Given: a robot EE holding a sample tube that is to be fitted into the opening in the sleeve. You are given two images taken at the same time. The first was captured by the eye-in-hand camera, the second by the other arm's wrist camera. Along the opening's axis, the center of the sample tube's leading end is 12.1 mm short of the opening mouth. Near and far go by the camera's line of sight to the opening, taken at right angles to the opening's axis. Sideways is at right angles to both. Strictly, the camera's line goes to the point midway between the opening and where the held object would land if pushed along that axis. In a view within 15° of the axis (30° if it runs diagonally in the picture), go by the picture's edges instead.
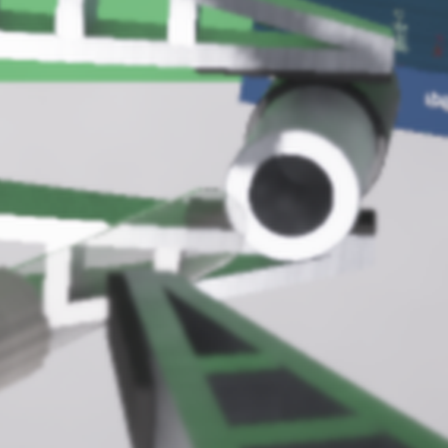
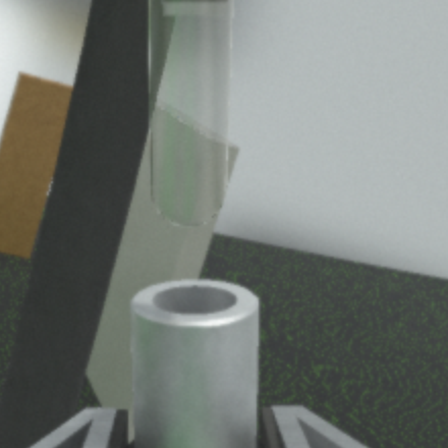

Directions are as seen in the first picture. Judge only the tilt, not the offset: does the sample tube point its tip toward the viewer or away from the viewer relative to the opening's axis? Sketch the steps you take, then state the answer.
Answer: Tip at (228, 216)
30 mm back along its center line: (59, 297)
If it were straight, that would be at (167, 317)
The difference has a component of 43.8 px away from the viewer
At about 9.69 px/mm, that's 43.8 / 9.69 = 4.5 mm
Its back end leans asin(4.5 / 30) = 9° that way, so its tip points toward the viewer
Answer: toward

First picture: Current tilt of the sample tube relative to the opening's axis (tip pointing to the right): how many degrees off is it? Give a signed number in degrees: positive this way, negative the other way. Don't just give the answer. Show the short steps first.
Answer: Tip at (228, 216)
30 mm back along its center line: (59, 297)
If it were straight, that would be at (167, 317)
The difference has a component of 106.0 px to the left
At about 10.73 px/mm, that's 106.0 / 10.73 = 9.9 mm
Its back end leans asin(9.9 / 30) = 19° that way, so its tip points to the right
Answer: 19
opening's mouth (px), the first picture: (291, 196)
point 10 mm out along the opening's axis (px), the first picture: (278, 223)
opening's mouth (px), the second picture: (194, 299)
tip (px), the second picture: (188, 219)
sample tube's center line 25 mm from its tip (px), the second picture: (190, 26)
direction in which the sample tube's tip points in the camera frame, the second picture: [-0.01, 0.89, 0.45]
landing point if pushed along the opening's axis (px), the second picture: (188, 314)
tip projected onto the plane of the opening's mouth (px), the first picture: (247, 185)
